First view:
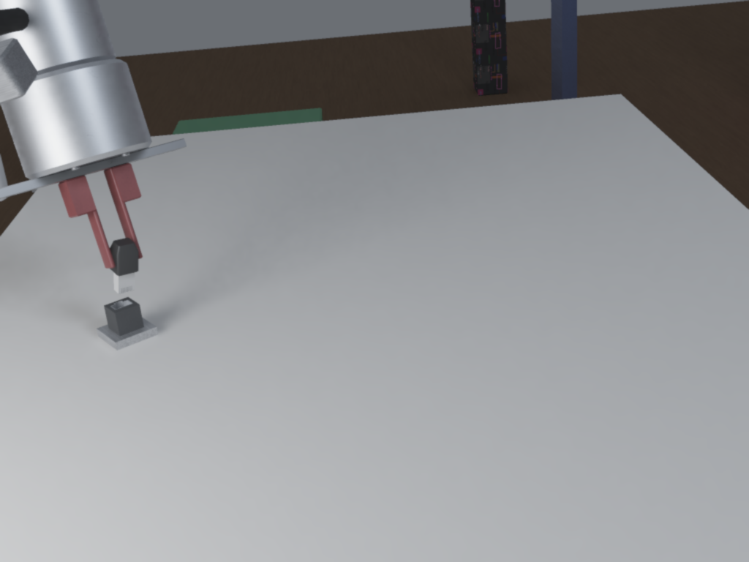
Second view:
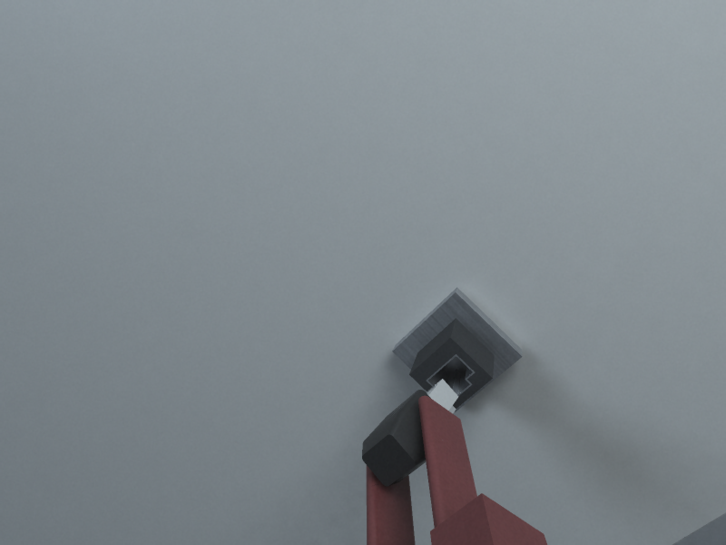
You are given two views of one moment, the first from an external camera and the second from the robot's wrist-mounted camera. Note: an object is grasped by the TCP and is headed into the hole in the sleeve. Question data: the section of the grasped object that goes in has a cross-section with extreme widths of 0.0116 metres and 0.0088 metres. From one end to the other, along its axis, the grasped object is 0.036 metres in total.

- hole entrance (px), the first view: (121, 304)
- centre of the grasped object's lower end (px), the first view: (124, 290)
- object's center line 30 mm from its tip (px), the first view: (123, 249)
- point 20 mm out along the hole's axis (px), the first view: (116, 277)
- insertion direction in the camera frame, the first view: [0.08, 0.91, 0.42]
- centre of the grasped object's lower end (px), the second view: (436, 398)
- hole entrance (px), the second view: (450, 376)
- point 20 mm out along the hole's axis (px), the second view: (442, 408)
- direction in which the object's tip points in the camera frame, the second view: [0.43, -0.20, 0.88]
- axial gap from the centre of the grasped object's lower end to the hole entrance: 9 mm
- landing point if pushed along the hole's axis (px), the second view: (440, 383)
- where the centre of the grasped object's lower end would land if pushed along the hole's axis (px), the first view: (127, 302)
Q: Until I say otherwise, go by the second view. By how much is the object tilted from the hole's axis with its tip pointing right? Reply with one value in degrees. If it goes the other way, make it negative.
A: 11
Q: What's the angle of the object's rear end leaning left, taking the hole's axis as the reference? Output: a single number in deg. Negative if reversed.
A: 11
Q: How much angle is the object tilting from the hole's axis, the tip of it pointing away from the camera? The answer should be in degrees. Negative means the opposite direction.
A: 0
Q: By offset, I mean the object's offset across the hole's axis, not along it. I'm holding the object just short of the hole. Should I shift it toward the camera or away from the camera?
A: I should shift it toward the camera.
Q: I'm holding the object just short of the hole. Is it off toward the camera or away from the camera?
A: It's off away from the camera.
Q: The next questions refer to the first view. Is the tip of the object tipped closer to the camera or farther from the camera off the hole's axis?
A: farther
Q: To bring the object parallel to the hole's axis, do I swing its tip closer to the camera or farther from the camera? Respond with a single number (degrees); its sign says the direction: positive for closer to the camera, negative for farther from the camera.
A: 7
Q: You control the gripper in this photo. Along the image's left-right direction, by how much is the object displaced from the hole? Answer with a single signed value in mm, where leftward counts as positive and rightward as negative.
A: -4 mm
